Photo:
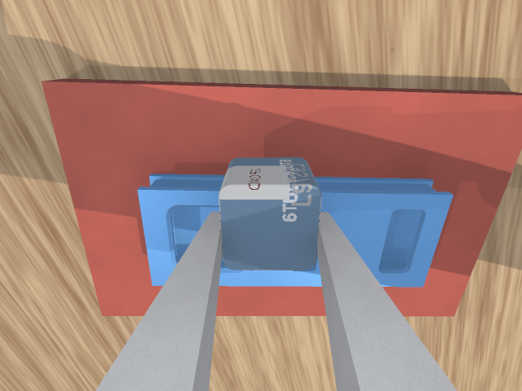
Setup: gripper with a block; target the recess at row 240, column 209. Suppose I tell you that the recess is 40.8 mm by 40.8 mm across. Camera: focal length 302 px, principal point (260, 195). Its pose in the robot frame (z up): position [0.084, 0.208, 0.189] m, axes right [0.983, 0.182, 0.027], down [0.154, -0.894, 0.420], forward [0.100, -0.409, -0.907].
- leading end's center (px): (268, 194)
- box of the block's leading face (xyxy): [228, 157, 309, 227]
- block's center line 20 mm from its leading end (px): (269, 211)
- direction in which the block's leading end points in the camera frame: [0.01, -0.40, 0.92]
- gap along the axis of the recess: 1.2 mm
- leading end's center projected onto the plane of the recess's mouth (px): (268, 193)

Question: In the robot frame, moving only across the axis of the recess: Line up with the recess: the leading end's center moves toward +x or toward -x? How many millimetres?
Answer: 27.3 mm -x

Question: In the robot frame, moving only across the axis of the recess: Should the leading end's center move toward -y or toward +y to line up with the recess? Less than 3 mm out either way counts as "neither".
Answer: -y

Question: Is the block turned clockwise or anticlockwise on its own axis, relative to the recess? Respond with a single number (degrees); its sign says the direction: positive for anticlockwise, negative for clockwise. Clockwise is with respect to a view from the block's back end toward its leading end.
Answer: 2

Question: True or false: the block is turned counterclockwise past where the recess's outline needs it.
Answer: True

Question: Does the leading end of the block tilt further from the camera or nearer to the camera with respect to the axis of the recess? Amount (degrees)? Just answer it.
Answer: 1° further

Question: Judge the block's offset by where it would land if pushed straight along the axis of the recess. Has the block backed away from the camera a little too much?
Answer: No

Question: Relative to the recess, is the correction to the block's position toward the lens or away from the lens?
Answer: Away from the lens

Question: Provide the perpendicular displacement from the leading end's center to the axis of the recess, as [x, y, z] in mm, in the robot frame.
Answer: [-27.3, -34.6, 0.0]

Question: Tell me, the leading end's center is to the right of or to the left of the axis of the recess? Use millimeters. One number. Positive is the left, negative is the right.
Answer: -29.8

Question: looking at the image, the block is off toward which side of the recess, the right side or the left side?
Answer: the right side

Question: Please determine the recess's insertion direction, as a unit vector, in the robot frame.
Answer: [0.00, 0.00, -1.00]
